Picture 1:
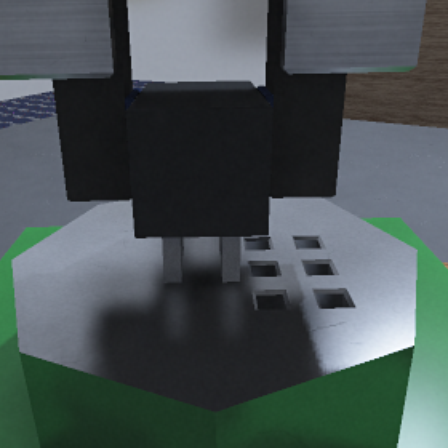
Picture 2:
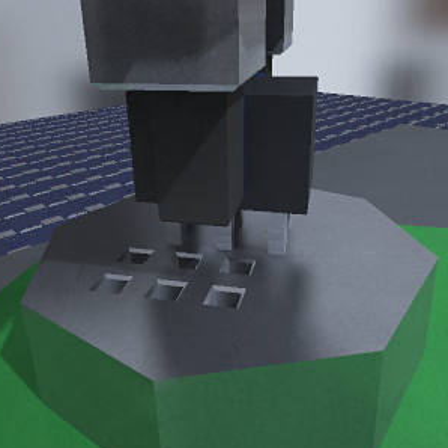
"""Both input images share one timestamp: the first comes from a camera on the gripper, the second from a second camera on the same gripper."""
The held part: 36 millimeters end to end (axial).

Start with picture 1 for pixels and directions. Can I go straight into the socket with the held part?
No. Move the held part 0.0201 m right and 0.0057 m towards the camera. Then push it straight in.
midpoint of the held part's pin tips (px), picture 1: (201, 252)
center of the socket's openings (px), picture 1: (291, 267)
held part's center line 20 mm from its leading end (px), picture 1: (200, 169)
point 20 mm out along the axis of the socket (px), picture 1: (295, 180)
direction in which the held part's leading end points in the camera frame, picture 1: [0.02, 0.93, 0.37]
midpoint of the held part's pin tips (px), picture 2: (231, 234)
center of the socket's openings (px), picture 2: (176, 274)
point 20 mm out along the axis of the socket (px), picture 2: (169, 184)
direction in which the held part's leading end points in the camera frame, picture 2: [0.02, 0.93, 0.37]
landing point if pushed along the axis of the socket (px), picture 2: (231, 236)
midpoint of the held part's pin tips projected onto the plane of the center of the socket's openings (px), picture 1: (201, 254)
